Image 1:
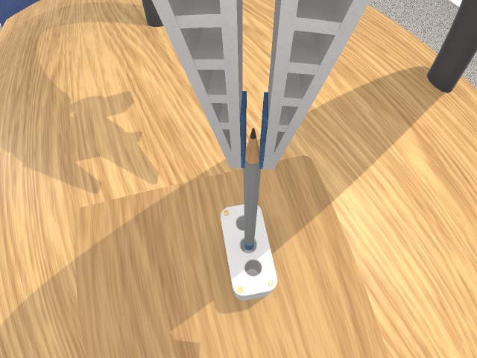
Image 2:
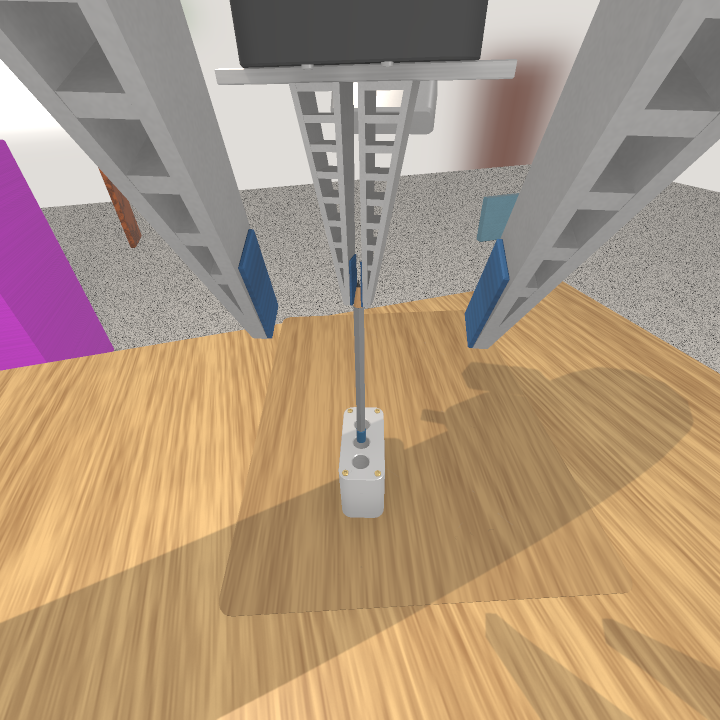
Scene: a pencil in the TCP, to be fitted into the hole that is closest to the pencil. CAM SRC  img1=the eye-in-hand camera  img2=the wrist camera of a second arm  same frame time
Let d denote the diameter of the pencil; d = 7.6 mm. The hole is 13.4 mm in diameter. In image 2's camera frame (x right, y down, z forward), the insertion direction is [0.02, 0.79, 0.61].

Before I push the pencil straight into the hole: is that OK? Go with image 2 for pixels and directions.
Yes. It's lined up and straight, so push it straight in.
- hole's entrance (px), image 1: (248, 244)
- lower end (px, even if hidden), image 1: (249, 246)
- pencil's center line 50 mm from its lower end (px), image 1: (249, 225)
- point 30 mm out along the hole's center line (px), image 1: (249, 233)
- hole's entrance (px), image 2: (361, 441)
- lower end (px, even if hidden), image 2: (361, 440)
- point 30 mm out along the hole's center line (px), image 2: (360, 416)
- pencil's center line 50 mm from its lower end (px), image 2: (360, 396)
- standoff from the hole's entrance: 0.2 mm
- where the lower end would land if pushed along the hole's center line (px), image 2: (361, 440)
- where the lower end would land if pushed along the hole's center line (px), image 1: (249, 246)
